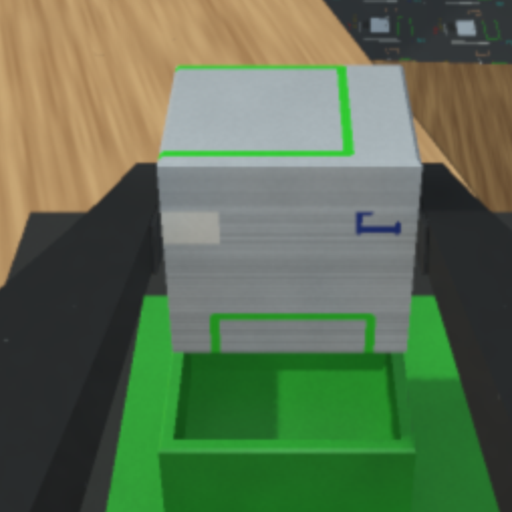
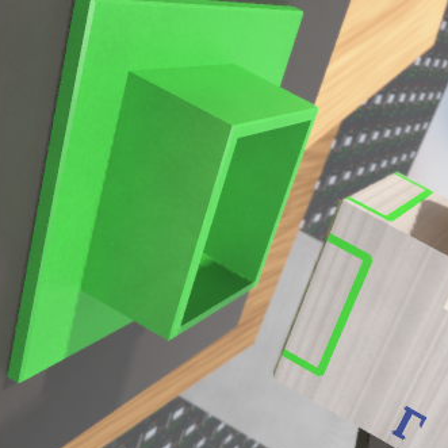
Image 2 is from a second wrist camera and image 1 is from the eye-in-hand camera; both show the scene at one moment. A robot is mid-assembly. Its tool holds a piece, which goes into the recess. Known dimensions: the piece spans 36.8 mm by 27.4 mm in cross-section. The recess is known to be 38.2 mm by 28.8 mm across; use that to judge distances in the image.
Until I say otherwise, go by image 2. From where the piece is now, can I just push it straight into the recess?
Yes. It's lined up and straight, so guide it straight in.
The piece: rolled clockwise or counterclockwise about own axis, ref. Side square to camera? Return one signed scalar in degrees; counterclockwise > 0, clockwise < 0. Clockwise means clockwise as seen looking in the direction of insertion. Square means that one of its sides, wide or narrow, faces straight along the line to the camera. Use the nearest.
25.8
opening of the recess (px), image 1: (287, 373)
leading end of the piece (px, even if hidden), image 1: (289, 294)
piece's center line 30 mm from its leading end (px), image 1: (289, 150)
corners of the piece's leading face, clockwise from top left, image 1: (191, 243), (387, 243), (401, 351), (177, 351)
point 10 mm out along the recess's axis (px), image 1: (287, 333)
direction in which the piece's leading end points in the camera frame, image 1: [0.00, 0.86, 0.52]
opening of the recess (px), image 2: (247, 220)
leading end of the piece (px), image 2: (333, 270)
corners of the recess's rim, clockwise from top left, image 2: (237, 138), (311, 119), (255, 281), (180, 327)
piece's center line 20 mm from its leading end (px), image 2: (426, 321)
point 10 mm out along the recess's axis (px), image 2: (292, 244)
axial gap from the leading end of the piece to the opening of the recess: 19.5 mm
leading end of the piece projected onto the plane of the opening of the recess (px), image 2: (246, 222)
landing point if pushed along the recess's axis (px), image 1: (289, 374)
